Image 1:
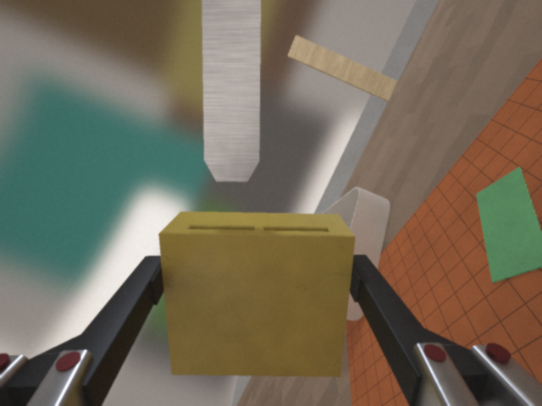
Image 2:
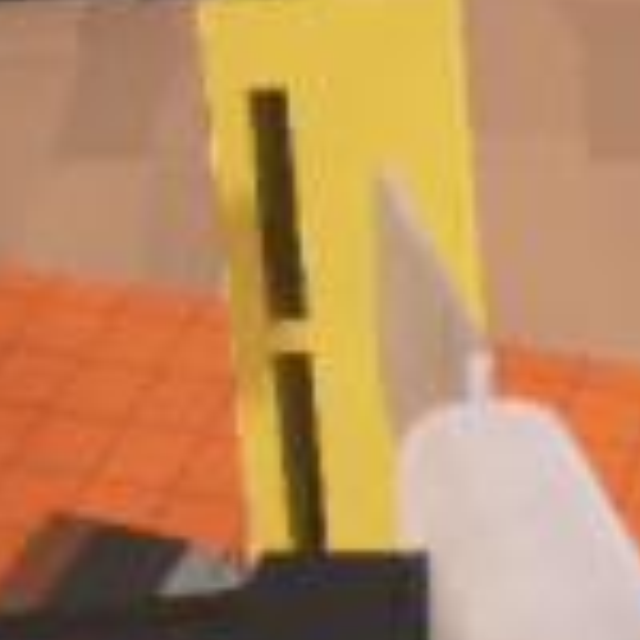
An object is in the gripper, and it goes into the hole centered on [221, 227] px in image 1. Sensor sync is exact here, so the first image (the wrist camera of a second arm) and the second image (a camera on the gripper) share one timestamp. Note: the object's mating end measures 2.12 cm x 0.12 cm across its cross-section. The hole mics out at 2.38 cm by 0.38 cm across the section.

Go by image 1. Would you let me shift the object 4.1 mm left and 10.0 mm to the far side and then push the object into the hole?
No. That move goes the wrong way. Swing the object's back end 8.0° to the near side, pivoting on its tip. Twist it 3.7° counterclockwise, as seen from its back end. Shift the object 4.1 mm left and 10.0 mm to the near side. Then guide it straight in.
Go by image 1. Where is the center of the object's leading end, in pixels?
(231, 181)
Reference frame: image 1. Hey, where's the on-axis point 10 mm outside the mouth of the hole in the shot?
(221, 201)
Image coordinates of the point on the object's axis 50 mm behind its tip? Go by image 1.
(231, 44)
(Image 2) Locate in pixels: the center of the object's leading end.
(376, 259)
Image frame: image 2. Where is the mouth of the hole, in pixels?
(276, 207)
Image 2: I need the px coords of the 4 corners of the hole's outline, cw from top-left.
(246, 91), (285, 88), (306, 320), (268, 323)
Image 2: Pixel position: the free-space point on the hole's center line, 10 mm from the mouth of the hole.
(266, 229)
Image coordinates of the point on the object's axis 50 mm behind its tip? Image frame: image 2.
(439, 416)
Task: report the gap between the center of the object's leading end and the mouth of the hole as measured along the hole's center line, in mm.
14.9 mm
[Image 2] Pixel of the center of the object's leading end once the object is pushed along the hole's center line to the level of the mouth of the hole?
(384, 223)
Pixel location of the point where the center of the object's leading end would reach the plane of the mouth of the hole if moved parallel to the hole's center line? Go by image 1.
(232, 218)
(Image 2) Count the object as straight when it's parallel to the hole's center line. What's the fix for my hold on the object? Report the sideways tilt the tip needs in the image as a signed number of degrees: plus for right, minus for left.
8.0°
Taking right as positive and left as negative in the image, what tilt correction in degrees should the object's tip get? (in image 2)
8.0°
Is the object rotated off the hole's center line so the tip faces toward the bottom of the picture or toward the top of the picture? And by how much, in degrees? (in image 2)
Down, 0.7°
